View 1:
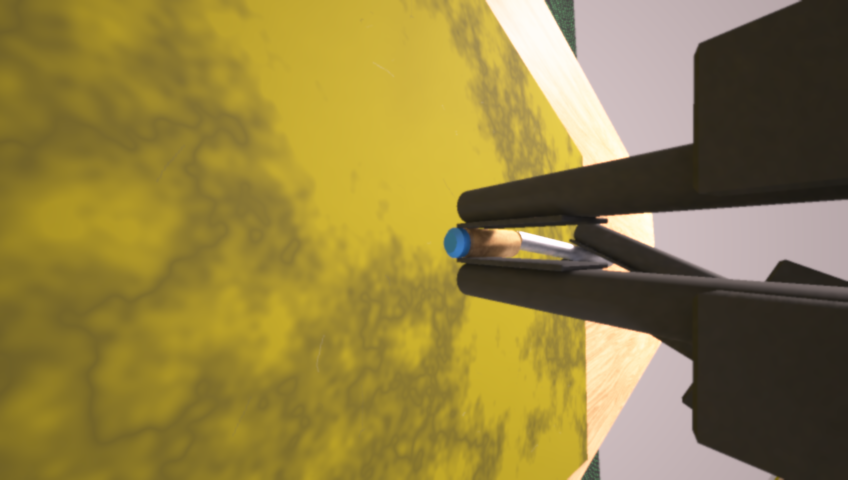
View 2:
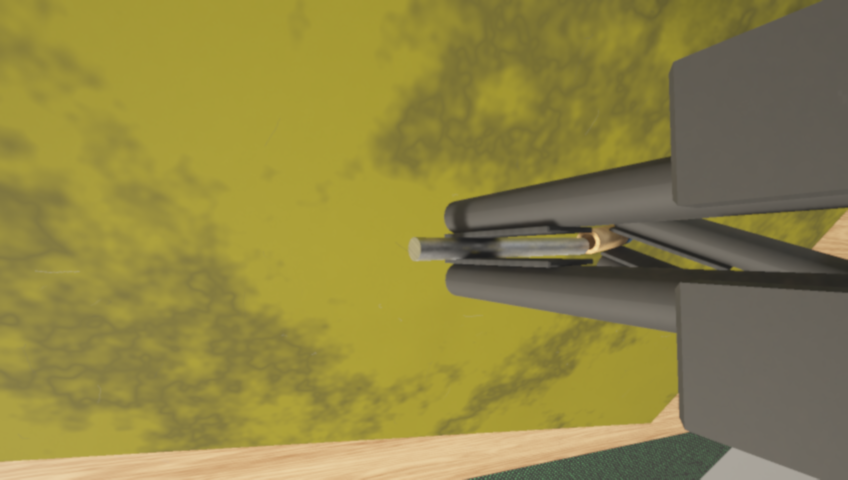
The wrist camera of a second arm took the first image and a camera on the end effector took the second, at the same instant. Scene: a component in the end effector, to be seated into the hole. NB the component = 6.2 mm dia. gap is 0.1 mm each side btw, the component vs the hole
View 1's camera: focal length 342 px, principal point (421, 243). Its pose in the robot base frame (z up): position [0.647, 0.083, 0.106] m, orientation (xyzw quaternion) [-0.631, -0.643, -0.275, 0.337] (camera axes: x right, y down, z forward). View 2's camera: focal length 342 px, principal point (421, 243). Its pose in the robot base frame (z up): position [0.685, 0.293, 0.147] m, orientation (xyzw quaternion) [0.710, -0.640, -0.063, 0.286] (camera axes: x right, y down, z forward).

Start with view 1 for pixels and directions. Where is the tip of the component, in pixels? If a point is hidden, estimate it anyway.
(514, 239)
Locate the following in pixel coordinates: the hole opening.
(510, 243)
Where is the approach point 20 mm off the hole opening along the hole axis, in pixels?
(545, 244)
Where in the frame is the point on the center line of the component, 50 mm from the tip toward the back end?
(584, 255)
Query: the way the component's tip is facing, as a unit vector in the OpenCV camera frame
[-0.78, -0.13, -0.62]
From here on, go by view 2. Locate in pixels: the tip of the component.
(581, 245)
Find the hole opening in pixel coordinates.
(587, 241)
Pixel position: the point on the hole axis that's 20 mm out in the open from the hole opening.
(554, 249)
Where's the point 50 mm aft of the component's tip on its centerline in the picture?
(480, 247)
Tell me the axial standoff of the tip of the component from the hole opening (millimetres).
2.8 mm
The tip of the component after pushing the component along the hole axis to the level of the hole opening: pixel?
(585, 244)
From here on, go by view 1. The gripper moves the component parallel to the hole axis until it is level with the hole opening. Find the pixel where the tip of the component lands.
(509, 239)
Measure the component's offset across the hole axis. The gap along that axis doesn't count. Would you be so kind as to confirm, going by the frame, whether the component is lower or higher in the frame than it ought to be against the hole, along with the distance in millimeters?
Higher, 1.4 mm
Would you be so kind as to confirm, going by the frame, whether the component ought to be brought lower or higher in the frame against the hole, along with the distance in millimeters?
Lower, 1.4 mm
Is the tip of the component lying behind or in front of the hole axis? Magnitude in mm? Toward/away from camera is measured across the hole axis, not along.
behind, 0.4 mm
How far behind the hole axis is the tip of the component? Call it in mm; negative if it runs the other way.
+0.4
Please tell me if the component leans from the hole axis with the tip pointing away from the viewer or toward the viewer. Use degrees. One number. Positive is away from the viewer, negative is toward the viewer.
-3
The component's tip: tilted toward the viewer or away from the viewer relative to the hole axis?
toward
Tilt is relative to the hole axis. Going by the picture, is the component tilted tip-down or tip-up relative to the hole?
tip-up
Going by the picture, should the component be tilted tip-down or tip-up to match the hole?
tip-down
